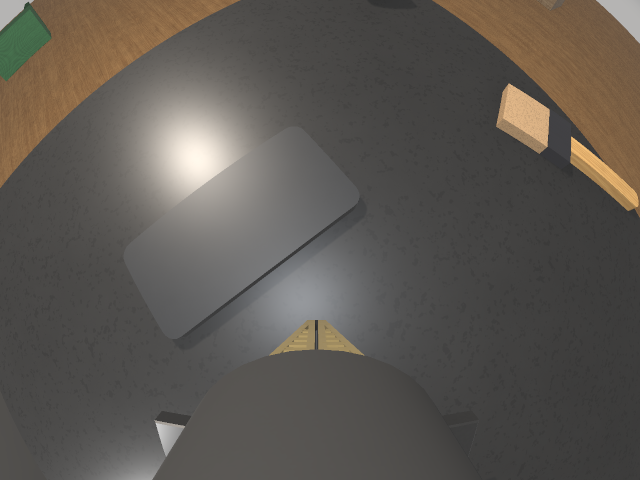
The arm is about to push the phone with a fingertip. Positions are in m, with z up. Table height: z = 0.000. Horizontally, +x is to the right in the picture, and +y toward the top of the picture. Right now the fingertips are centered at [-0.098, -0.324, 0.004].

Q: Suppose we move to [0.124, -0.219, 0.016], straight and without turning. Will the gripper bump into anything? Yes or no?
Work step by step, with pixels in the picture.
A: Path of the gripper's tip: [316, 328] to [586, 174]
Height above the table: 0.004 m to 0.016 m
Nothing is in the way.
Answer: No

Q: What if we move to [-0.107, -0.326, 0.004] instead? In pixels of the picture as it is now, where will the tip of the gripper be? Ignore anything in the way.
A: [300, 333]
